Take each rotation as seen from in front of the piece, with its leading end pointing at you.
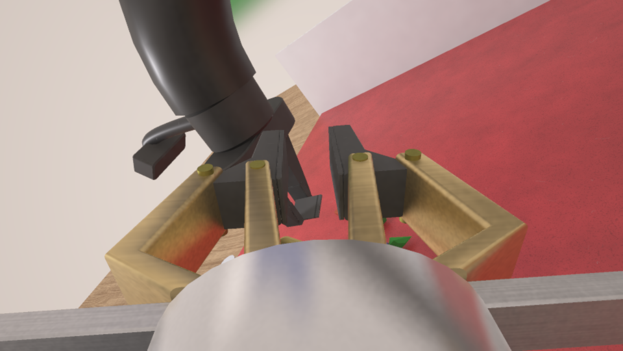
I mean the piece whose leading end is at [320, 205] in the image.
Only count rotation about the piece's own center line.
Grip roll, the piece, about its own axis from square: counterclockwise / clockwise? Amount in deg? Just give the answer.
counterclockwise, 17°
